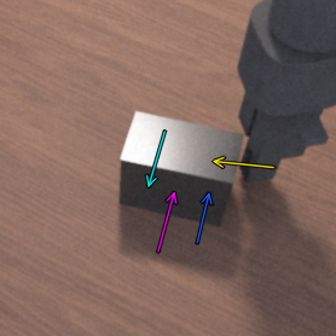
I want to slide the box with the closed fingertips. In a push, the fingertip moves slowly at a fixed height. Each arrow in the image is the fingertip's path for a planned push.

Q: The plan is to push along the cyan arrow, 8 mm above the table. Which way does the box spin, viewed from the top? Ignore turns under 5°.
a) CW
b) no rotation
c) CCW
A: c
